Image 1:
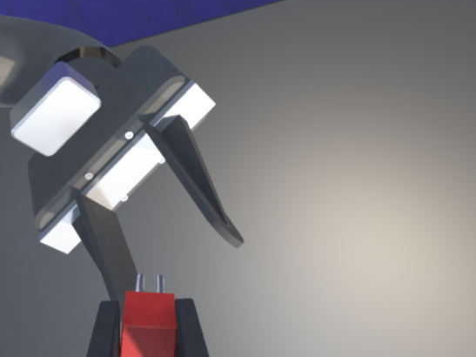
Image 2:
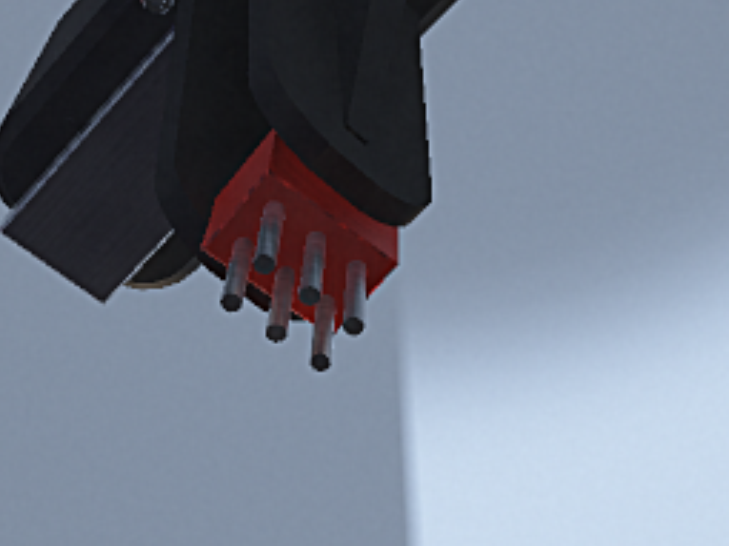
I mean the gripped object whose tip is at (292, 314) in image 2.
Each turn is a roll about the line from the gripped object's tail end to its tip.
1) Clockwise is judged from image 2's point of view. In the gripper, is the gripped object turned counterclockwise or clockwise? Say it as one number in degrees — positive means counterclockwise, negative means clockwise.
4
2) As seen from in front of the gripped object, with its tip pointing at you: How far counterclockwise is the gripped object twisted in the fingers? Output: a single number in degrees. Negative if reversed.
4
